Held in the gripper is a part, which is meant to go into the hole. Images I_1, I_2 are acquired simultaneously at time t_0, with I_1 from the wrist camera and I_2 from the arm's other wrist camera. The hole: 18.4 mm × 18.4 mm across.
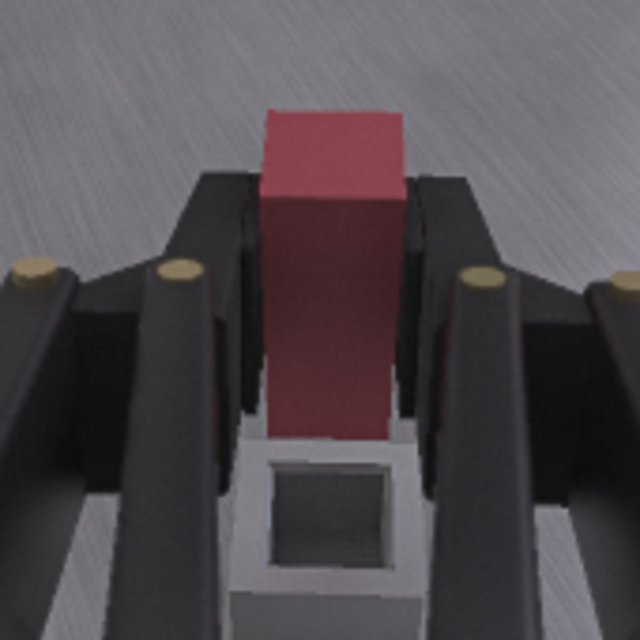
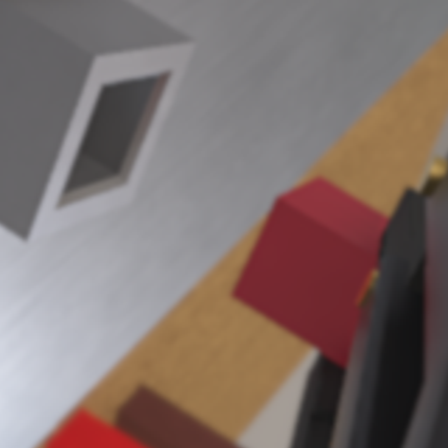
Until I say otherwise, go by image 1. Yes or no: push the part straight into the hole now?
Yes. It's lined up and straight, so slide it straight in.
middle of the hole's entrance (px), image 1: [328, 514]
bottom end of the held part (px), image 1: [329, 394]
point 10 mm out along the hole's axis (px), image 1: [329, 475]
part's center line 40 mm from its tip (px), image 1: [333, 178]
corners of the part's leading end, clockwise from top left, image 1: [273, 350], [387, 352], [388, 441], [267, 438]
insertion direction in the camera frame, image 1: [0.00, 0.71, 0.70]
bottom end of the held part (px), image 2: [275, 234]
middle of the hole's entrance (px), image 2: [115, 138]
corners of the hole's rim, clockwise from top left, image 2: [103, 90], [166, 77], [125, 179], [61, 201]
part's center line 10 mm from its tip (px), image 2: [332, 268]
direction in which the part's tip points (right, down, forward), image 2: [-0.85, -0.52, 0.09]
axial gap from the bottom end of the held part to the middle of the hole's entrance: 28.6 mm
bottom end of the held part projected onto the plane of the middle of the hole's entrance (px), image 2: [117, 136]
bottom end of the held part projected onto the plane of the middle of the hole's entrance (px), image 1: [326, 512]
